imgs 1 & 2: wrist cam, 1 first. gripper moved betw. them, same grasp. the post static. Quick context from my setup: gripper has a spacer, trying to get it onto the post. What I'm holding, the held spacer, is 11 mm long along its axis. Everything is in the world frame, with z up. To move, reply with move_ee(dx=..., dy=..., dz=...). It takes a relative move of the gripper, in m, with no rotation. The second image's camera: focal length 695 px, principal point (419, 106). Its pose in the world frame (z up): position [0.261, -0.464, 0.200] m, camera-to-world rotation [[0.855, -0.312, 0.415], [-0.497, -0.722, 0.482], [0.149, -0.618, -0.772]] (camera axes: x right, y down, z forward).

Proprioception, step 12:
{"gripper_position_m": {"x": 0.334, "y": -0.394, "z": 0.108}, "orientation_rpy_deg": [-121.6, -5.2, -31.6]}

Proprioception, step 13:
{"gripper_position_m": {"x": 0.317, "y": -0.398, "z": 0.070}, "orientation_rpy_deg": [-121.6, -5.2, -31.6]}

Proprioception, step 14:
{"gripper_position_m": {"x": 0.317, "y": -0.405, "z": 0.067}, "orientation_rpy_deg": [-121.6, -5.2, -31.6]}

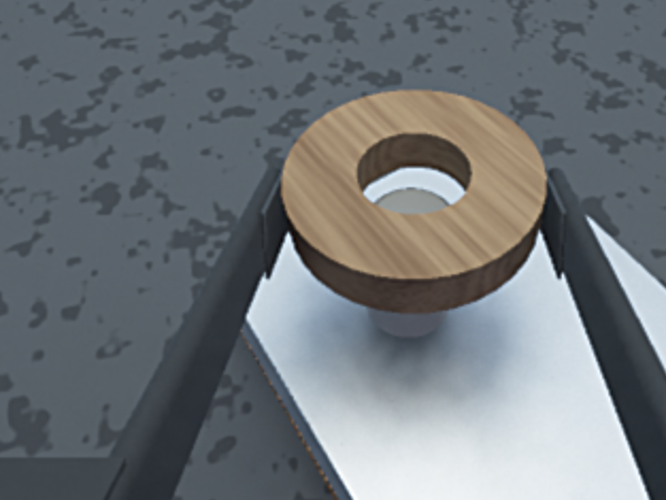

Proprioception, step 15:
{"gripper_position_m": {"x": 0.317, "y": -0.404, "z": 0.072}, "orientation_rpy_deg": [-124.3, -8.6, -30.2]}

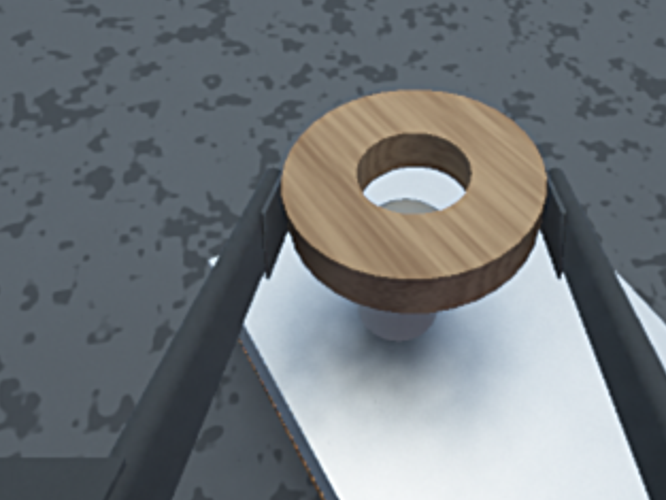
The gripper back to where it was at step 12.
move_ee(dx=0.017, dy=0.010, dz=0.036)
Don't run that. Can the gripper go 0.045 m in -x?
move_ee(dx=-0.045, dy=0.000, dz=0.000)
